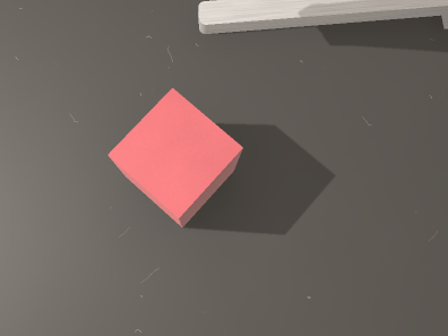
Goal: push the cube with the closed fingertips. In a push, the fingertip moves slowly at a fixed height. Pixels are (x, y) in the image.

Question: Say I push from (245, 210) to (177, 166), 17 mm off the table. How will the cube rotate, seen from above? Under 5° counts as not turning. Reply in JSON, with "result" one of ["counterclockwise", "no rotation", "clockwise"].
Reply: {"result": "no rotation"}
